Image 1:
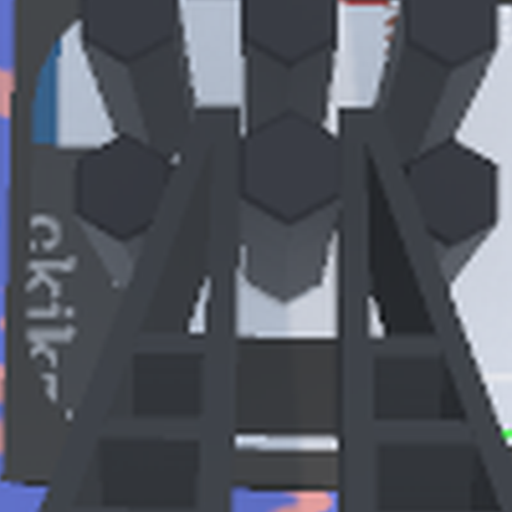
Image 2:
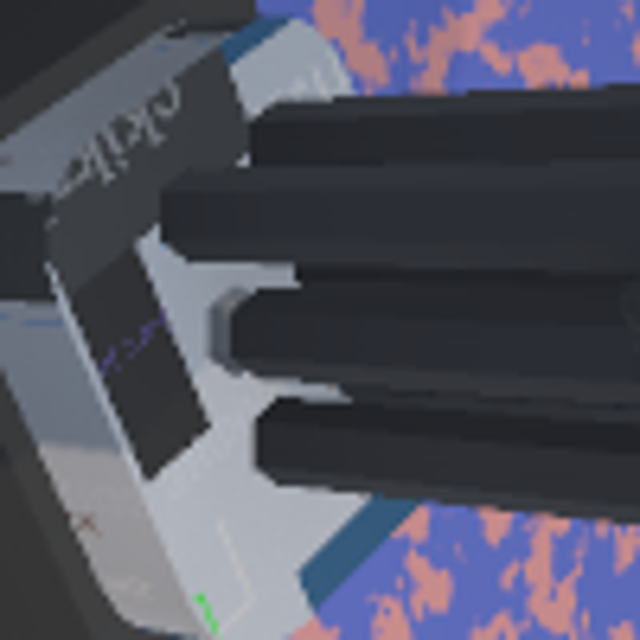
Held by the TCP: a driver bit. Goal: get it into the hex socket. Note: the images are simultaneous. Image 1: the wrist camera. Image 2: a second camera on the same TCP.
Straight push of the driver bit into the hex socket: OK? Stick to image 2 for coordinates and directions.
Yes. It's lined up and straight, so push it straight in.
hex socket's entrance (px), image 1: (282, 262)
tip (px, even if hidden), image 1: (284, 260)
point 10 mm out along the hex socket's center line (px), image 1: (283, 250)
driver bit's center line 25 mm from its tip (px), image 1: (286, 227)
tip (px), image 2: (254, 333)
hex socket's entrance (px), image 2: (236, 331)
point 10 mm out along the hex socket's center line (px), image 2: (323, 335)
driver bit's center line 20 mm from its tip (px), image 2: (437, 342)
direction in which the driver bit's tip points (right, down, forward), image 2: [-0.68, 0.00, 0.73]
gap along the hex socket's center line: 2.0 mm
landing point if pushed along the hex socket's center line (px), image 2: (237, 332)
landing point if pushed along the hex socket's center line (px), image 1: (284, 262)
